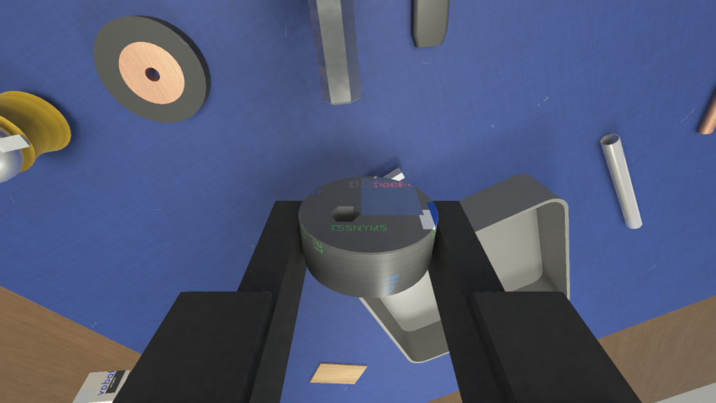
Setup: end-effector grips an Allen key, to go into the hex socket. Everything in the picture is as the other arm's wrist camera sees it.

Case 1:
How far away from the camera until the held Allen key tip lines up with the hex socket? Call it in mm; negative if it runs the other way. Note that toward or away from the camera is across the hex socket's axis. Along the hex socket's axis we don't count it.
3.7
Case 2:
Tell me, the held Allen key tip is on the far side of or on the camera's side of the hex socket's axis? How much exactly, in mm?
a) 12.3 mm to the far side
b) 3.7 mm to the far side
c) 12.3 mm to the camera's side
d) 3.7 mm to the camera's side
d
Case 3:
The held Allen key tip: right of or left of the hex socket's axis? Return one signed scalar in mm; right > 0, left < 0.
0.3
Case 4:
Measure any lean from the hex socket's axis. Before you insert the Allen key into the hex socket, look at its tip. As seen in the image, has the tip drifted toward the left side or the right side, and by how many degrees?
The right side, 6 degrees
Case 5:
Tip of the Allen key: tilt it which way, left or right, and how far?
6° to the left
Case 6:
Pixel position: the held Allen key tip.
(342, 100)
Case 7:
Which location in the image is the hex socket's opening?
(345, 213)
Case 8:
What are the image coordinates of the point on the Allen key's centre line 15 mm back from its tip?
(333, 24)
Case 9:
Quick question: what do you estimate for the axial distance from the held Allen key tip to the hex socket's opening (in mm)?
34.1 mm
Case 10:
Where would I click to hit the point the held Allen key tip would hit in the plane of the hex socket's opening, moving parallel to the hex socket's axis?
(346, 220)
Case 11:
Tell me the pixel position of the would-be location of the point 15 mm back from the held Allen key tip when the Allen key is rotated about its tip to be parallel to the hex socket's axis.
(340, 24)
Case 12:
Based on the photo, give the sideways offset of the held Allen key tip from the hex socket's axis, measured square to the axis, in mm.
3.7 mm
